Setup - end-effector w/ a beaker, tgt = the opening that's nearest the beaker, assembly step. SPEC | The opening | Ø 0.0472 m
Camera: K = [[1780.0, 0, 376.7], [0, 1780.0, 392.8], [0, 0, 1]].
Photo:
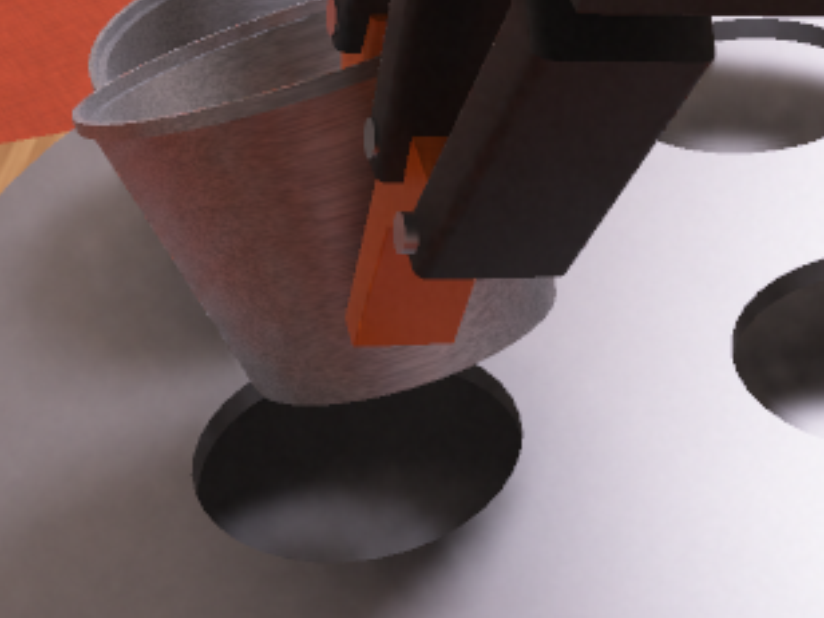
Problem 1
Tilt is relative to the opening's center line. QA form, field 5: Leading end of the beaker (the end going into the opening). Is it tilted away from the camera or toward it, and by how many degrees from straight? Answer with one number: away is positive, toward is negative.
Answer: -18°
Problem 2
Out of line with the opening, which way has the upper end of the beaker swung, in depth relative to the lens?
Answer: Away from the lens
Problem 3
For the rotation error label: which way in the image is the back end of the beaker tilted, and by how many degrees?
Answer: Left, 8°
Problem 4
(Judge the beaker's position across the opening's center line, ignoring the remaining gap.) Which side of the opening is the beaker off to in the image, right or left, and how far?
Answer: Right, 9 mm
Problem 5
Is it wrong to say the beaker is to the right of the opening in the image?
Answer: No
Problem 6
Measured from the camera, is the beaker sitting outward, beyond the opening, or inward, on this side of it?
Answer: Outward
